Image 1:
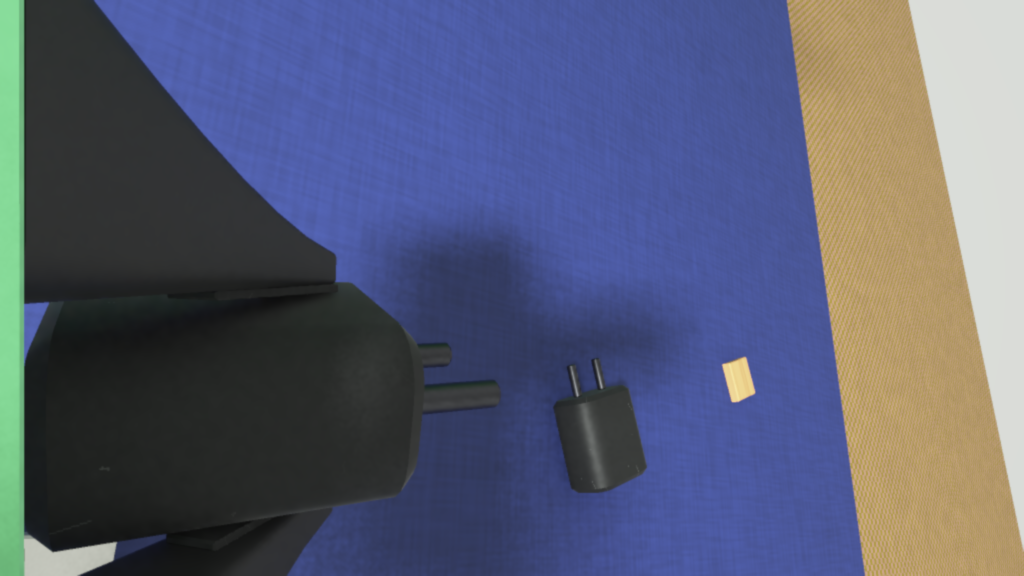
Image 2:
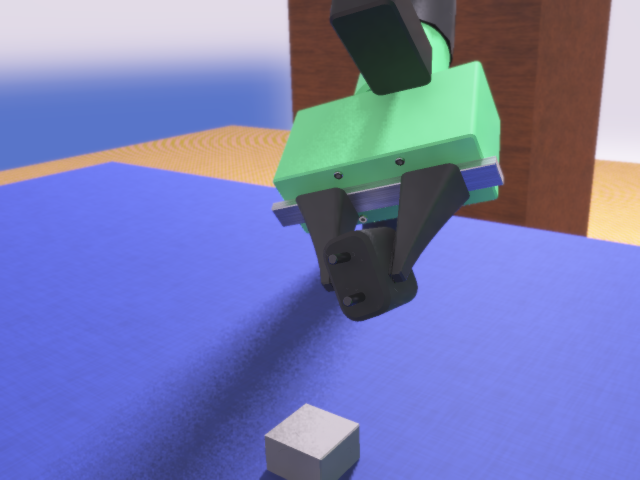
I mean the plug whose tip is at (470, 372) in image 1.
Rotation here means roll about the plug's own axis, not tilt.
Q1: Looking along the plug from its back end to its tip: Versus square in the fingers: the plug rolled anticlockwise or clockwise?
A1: Clockwise

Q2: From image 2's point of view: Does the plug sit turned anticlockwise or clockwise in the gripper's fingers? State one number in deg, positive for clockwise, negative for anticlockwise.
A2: -11.1

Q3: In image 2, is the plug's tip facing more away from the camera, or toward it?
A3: Toward

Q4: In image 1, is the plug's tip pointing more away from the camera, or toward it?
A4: Away
